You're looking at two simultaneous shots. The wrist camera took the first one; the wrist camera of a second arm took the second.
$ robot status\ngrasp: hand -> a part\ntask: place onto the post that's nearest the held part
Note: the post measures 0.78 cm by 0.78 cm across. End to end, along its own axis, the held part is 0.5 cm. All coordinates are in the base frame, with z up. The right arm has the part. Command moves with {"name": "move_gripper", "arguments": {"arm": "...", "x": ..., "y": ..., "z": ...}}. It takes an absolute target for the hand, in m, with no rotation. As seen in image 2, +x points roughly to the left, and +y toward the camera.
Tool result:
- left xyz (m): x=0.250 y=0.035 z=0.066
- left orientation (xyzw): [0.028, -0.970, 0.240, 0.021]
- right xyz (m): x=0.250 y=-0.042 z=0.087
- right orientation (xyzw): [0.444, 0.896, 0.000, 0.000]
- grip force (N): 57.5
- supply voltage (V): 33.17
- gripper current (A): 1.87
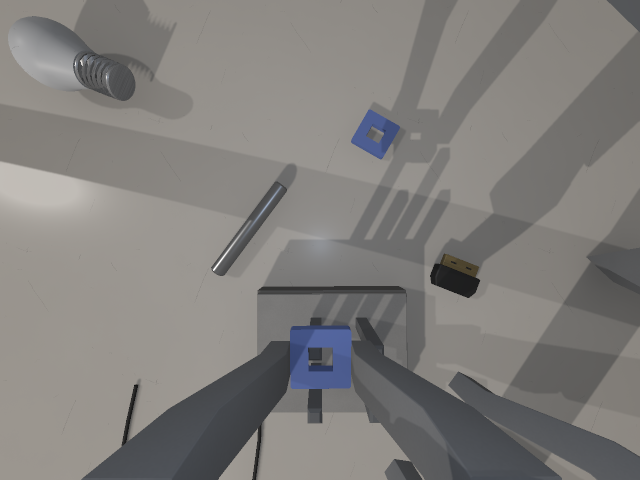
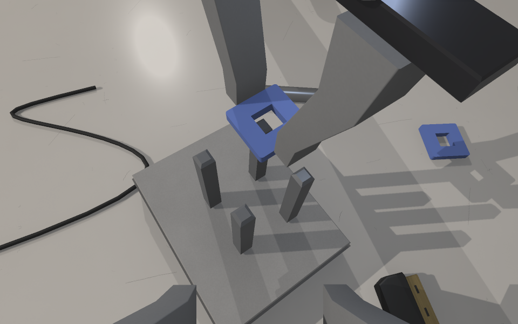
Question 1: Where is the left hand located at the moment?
x=0.250 y=0.035 z=0.066
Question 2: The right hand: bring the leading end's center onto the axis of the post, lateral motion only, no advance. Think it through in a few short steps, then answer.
Now at x=0.250 y=-0.042 z=0.087
Move by x=0.003 y=-0.002 z=0.000
x: 0.250 + 0.003 = 0.253
y: -0.042 - 0.002 = -0.044
z: 0.087 + 0.000 = 0.087
=> {"name": "move_gripper", "arguments": {"arm": "right", "x": 0.253, "y": -0.044, "z": 0.087}}
